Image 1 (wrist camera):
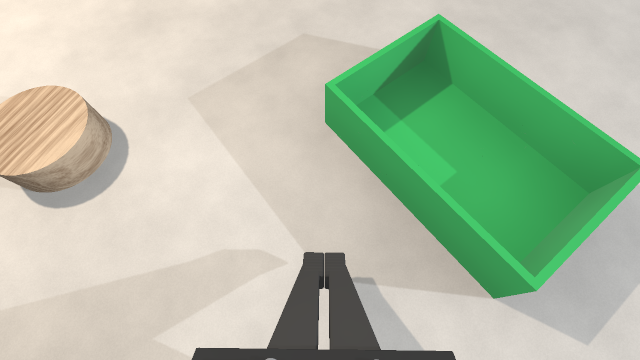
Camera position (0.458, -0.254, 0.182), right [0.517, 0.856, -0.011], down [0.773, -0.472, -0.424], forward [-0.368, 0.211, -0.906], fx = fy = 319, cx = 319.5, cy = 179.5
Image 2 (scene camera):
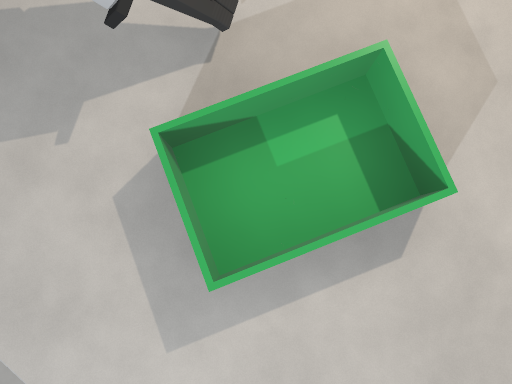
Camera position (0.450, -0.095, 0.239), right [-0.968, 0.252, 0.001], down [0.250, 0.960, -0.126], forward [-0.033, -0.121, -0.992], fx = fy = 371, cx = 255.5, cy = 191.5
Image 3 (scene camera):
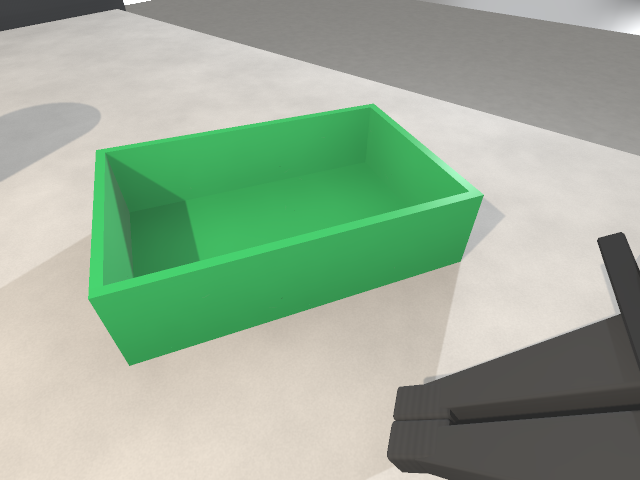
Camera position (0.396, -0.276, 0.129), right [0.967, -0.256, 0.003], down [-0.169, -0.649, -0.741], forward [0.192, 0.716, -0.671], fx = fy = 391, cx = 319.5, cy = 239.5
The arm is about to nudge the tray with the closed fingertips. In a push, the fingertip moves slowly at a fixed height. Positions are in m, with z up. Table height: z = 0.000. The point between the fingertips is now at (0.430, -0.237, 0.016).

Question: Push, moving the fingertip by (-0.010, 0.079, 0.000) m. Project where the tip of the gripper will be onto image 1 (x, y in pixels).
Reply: (430, 171)

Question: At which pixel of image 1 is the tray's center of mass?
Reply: (459, 146)

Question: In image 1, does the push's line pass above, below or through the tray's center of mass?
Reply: Through it

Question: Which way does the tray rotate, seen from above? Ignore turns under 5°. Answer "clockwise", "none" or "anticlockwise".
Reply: none

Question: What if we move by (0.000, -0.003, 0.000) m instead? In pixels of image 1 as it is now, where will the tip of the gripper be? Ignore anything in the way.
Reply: (318, 261)

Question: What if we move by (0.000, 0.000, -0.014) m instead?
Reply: (324, 263)

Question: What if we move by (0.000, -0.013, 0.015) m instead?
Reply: (300, 266)
